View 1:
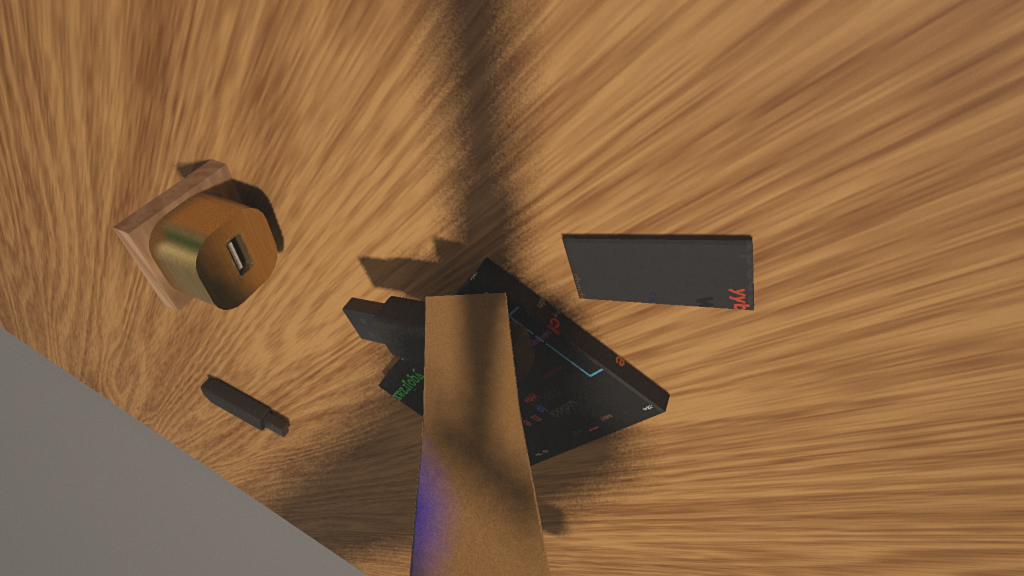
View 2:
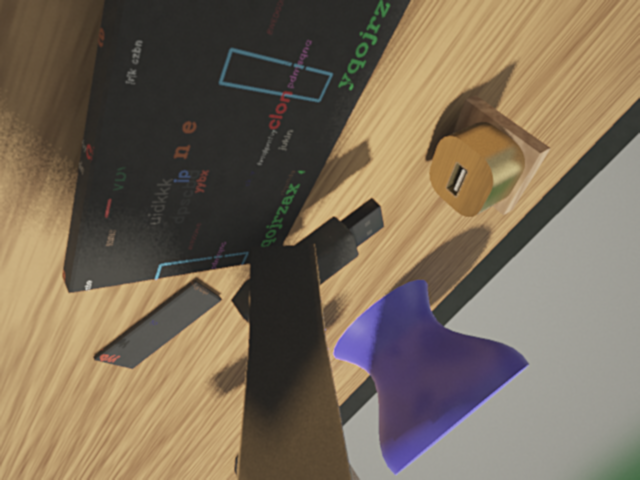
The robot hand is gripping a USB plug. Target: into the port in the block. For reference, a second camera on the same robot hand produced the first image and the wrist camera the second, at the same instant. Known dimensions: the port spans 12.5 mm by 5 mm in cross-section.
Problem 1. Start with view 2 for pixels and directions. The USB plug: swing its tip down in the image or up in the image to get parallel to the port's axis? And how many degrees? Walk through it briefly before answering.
Tip at (378, 212)
50 mm back along its center line: (242, 314)
If it were straight, that would be at (228, 288)
The difference has a component of 31.3 px down in the image
At about 3.69 px/mm, that's 31.3 / 3.69 = 8.5 mm
Its rear end leans asin(8.5 / 50) = 10° that way, so its tip points up in the image
Final answer: 10° down

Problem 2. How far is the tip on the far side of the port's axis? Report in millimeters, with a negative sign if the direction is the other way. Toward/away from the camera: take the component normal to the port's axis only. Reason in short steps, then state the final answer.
View 2: tip at (378, 212), port at (456, 180)
View 1: tip at (356, 318), port at (240, 255)
Let g be the gap along the axis, d the offset away from view 2's camera, and s the offset downward in view 2
s ≈ -2.2 mm
In view 2 it looks 23.9 mm out along the axis: 0.75 g + 0.66 d + 0.01 s = 23.9
In view 1 it looks 31.5 mm out along the axis: 0.77 g - 0.29 d - 0.57 s = 31.5
Solving: g = 37.1 mm, d = -5.9 mm
Final answer: -5.9

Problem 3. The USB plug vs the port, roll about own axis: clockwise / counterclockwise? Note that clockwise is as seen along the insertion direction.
counterclockwise

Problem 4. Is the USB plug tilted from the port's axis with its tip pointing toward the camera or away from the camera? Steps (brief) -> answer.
If it were straight, the USB plug would be seen about 59° from end-on
It's seen about 74° from end-on
Its rear end leans 74 - 59 = 15° away from the camera, so its tip points toward the camera
Final answer: toward

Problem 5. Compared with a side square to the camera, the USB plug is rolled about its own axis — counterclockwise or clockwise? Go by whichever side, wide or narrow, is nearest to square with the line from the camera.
counterclockwise
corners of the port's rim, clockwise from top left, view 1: (225, 244), (239, 232), (253, 265), (241, 276)
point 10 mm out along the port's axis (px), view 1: (269, 266)
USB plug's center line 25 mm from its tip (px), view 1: (433, 334)
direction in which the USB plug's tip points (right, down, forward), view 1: [-0.88, -0.13, 0.46]
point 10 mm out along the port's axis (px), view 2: (435, 190)
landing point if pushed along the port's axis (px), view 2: (464, 168)
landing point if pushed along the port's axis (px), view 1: (244, 273)
